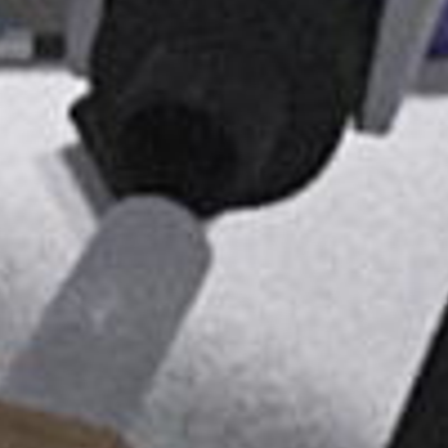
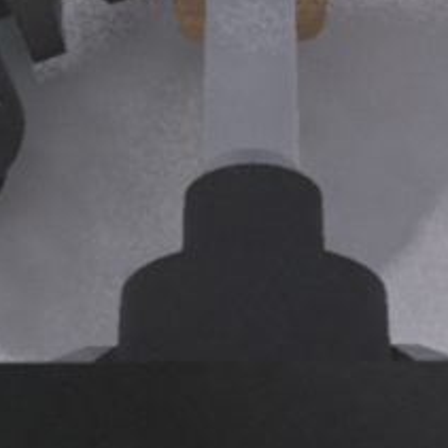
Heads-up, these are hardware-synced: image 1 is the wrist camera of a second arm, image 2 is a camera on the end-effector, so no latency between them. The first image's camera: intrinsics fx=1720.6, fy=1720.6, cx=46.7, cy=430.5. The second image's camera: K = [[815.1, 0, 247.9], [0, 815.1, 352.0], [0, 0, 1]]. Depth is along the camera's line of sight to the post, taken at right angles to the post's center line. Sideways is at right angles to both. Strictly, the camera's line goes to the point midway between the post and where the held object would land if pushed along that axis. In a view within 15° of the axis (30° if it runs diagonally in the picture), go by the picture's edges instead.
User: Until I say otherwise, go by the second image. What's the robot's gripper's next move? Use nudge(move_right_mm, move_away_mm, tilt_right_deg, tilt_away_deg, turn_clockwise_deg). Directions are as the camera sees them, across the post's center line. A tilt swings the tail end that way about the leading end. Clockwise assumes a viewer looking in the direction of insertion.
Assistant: nudge(-0.4, 9.7, 0, 0, 0)
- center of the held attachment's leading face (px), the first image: (177, 157)
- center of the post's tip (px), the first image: (154, 247)
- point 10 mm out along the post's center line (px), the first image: (174, 213)
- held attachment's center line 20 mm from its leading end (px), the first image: (214, 94)
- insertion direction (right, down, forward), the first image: [-0.36, 0.62, -0.70]
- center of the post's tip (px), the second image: (250, 176)
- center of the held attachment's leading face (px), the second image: (253, 200)
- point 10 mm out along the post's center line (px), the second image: (251, 222)
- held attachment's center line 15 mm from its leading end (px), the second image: (253, 279)
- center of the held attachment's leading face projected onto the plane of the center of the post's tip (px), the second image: (252, 146)
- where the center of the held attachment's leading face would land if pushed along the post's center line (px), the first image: (155, 194)
